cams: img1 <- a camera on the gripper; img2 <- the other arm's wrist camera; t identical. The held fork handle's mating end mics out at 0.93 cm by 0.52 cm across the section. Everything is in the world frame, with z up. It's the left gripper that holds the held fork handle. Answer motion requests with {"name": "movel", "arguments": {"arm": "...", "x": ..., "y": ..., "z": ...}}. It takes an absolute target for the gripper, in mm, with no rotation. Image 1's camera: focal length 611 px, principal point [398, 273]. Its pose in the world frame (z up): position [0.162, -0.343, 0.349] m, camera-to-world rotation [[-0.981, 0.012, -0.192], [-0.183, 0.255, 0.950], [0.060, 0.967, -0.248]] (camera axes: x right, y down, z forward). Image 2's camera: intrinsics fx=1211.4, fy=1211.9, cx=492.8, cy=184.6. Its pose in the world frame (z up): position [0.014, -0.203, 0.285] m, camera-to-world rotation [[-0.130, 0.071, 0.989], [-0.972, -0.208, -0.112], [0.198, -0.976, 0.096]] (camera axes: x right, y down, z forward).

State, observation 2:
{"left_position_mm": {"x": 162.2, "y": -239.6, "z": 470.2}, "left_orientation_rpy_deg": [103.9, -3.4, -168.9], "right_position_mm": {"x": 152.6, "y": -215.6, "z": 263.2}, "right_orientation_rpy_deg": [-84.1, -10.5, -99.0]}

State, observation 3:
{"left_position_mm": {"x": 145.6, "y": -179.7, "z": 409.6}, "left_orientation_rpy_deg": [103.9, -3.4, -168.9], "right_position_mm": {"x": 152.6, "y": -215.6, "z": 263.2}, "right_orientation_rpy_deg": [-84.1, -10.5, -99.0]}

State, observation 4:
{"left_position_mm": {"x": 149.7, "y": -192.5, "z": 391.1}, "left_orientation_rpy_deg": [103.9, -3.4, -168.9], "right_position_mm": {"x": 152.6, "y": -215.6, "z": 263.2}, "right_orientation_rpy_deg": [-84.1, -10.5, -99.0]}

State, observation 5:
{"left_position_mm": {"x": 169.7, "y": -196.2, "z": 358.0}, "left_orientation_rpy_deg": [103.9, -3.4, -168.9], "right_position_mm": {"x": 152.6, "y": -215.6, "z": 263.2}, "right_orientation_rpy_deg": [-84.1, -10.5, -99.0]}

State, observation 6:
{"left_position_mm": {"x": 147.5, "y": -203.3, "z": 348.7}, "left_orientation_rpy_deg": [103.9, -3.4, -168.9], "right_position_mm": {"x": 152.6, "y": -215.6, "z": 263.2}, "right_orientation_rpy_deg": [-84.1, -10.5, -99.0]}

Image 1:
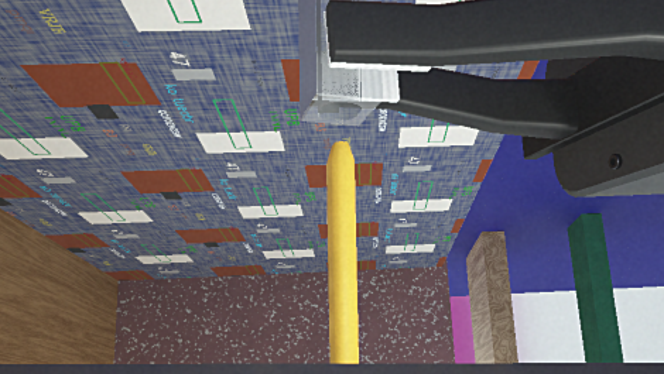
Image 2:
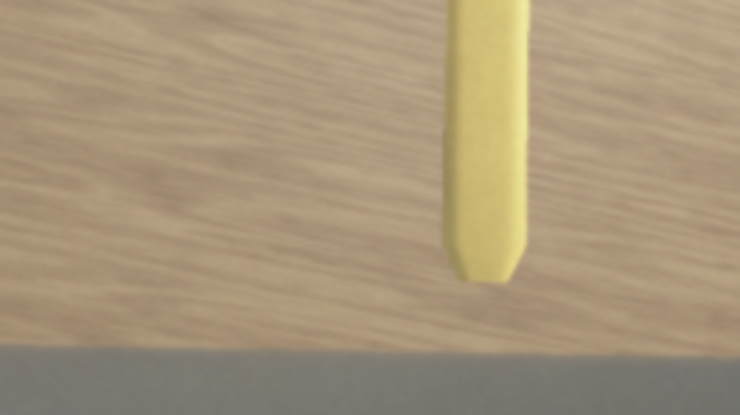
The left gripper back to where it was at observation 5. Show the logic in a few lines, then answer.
Now at {"x": 147.5, "y": -203.3, "z": 348.7}
Move by {"x": 22.2, "y": 7.1, "z": 9.3}
x: 147.5 + 22.2 = 169.7
y: -203.3 + 7.1 = -196.2
z: 348.7 + 9.3 = 358.0
=> {"name": "movel", "arguments": {"arm": "left", "x": 169.7, "y": -196.2, "z": 358.0}}
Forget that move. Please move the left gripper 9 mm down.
{"name": "movel", "arguments": {"arm": "left", "x": 147.5, "y": -203.3, "z": 339.7}}
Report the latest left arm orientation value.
[103.9, -3.4, -168.9]
